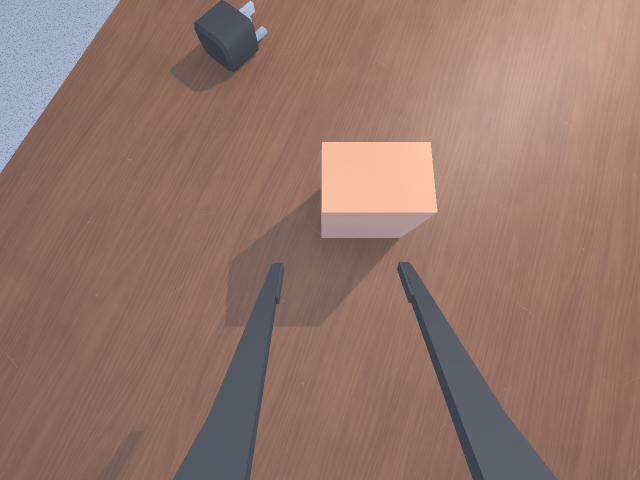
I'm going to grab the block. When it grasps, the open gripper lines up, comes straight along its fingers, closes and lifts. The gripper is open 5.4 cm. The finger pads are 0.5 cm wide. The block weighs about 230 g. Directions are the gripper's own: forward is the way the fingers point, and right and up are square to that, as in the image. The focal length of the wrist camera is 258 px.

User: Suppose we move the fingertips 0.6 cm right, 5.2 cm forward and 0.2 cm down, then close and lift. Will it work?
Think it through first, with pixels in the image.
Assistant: Open fingertips: (301, 212) and (386, 211)
Their height above the table: 6.9 cm
Way in: a finger hits the block at (389, 212).
Answer: No
